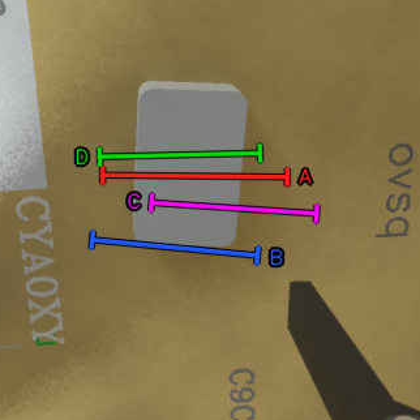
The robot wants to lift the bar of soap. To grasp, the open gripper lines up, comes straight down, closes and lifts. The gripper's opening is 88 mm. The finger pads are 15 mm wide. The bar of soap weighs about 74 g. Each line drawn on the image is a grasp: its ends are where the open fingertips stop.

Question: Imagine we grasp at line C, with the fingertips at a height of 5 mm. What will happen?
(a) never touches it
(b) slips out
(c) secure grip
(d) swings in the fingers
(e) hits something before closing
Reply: e
